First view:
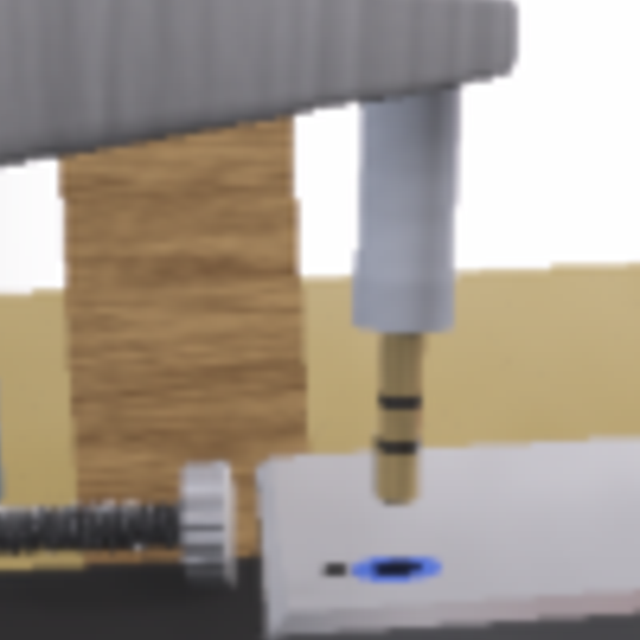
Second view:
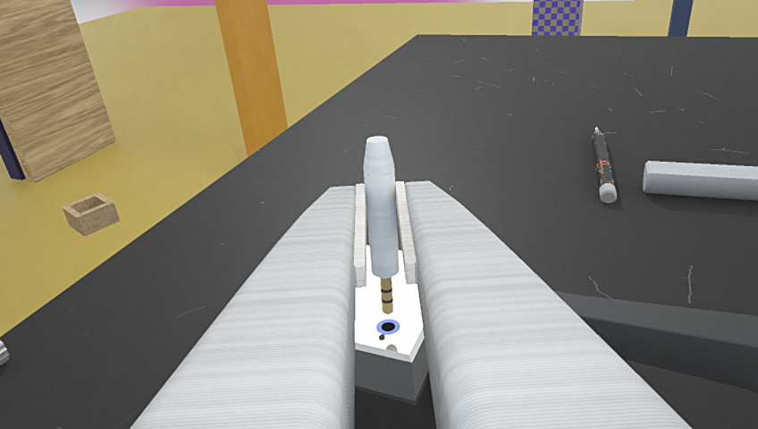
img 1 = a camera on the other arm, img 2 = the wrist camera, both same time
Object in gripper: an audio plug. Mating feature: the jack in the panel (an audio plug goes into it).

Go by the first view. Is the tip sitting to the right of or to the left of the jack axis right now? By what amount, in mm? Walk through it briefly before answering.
Tip at (396, 502), jack at (397, 568)
Gap along the axis ≈ 5.5 mm
Pushed straight in, it lands at (399, 569)
Its miss has a component of 2.0 px to the right
Scale that way ≈ 12.72 px/mm
Offset = 2.0 / 12.72 = 0.2 mm
Answer: 0.2 mm right
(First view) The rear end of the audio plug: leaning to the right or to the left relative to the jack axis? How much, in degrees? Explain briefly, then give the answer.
Tip at (396, 502)
30 mm back along its center line: (411, 115)
If it were straight, that would be at (383, 116)
The difference has a component of 27.9 px to the right
At about 13.23 px/mm, that's 27.9 / 13.23 = 2.1 mm
Its rear end leans asin(2.1 / 30) = 4° that way, so its tip points to the left
Answer: 4 degrees right
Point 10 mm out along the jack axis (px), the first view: (391, 444)
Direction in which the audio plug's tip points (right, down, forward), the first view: [-0.07, 0.97, 0.22]
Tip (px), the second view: (387, 312)
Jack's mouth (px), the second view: (388, 326)
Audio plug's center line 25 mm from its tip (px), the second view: (383, 235)
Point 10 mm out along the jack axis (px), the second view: (385, 299)
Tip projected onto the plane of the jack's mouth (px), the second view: (389, 326)
